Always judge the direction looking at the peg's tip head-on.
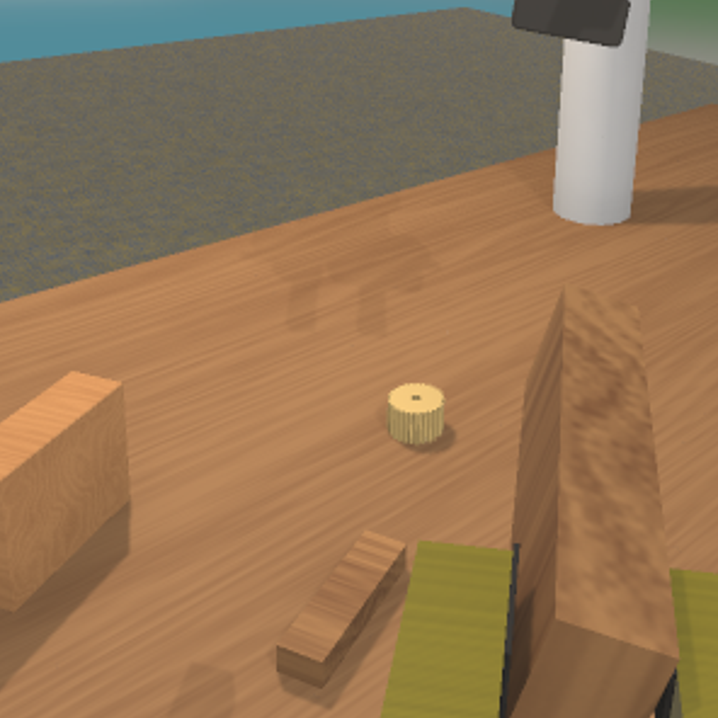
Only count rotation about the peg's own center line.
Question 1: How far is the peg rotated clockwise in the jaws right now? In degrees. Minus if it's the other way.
-14

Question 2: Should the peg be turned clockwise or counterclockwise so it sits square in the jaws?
clockwise
